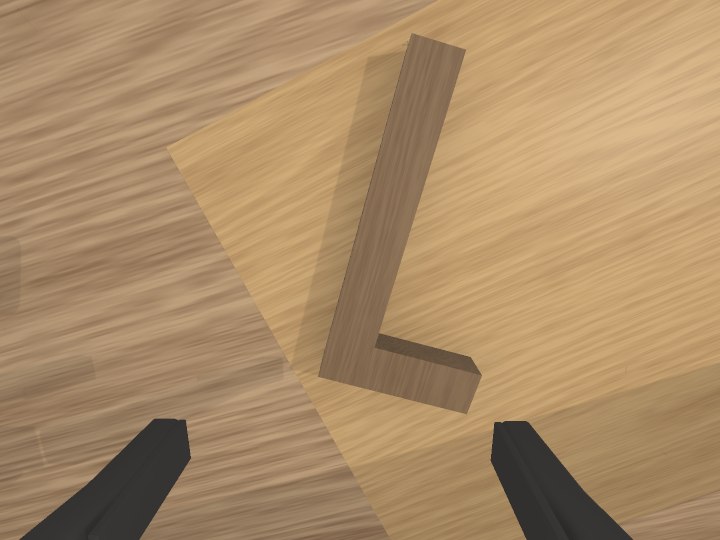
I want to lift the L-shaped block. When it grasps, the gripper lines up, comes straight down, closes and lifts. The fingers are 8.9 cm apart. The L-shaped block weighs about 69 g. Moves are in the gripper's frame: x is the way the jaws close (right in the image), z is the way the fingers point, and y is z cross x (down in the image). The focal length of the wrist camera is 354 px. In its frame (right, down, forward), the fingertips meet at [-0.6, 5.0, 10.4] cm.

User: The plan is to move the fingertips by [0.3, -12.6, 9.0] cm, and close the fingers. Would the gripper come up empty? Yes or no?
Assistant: Yes
